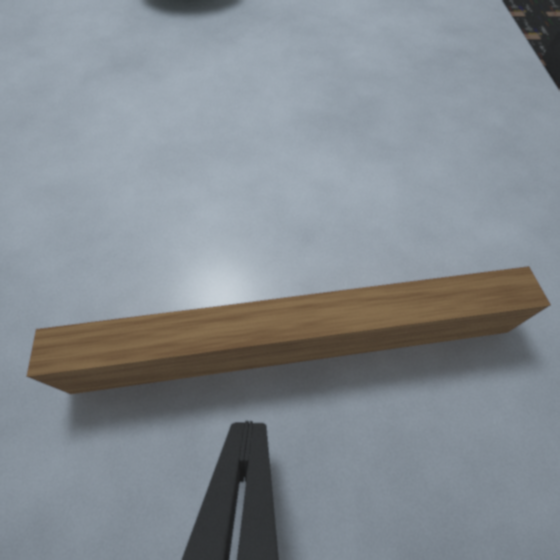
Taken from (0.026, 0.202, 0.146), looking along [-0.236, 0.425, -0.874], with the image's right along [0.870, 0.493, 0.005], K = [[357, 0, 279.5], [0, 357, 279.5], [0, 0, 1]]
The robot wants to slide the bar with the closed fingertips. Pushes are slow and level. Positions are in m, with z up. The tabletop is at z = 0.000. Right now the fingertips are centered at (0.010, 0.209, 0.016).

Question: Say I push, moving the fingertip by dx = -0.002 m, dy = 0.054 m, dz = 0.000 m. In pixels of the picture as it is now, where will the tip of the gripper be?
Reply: (316, 302)

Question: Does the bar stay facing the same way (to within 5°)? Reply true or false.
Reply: true
